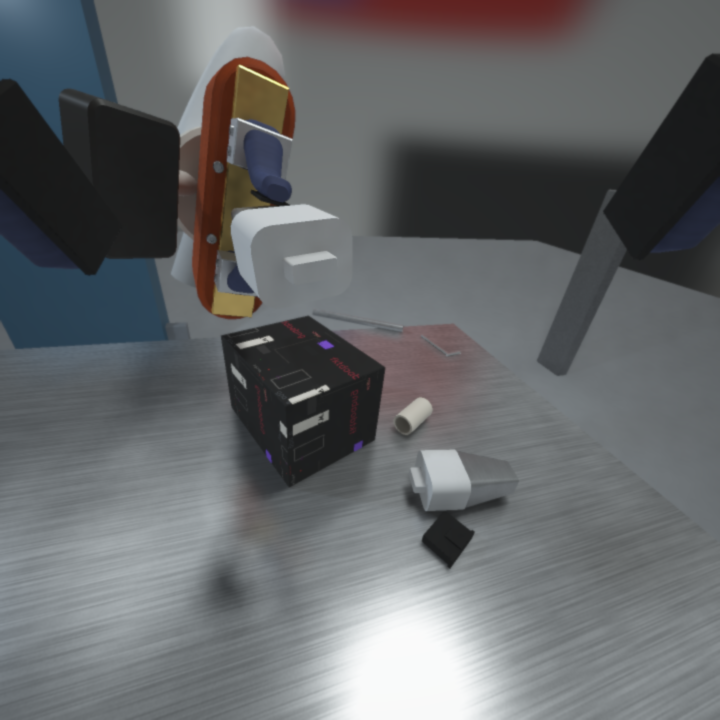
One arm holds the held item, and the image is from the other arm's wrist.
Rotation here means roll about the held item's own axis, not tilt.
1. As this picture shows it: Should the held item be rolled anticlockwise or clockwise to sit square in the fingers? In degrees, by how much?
18 degrees clockwise
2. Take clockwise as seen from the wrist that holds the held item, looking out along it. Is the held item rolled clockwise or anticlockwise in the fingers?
Clockwise
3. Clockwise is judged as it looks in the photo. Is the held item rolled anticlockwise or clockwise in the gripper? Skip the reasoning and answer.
Anticlockwise
